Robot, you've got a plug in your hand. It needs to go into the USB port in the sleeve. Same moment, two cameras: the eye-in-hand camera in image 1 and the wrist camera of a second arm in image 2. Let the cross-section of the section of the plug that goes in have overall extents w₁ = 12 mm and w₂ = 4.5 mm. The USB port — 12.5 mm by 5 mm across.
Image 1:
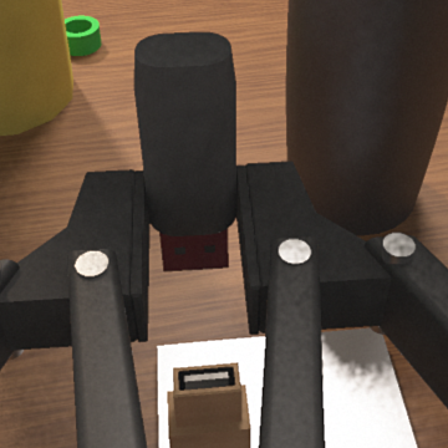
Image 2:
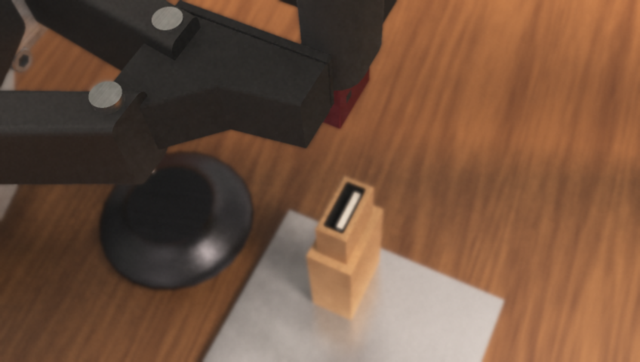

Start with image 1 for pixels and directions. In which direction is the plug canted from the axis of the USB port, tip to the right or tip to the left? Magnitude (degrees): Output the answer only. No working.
0 deg
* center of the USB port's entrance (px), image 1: (206, 378)
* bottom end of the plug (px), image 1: (195, 261)
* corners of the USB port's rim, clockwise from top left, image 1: (177, 370), (233, 366), (235, 385), (178, 390)
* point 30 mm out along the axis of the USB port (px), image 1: (202, 291)
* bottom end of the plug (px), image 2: (344, 100)
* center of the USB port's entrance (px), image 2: (344, 207)
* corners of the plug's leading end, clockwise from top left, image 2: (347, 71), (370, 80), (340, 130), (317, 121)
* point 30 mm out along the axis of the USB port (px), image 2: (342, 132)
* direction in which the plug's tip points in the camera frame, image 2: [0.03, 0.50, 0.86]
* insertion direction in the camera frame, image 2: [0.03, 0.50, 0.86]
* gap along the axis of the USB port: 38.9 mm
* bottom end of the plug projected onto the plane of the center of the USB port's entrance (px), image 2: (346, 204)
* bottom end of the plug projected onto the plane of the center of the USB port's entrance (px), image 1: (202, 378)
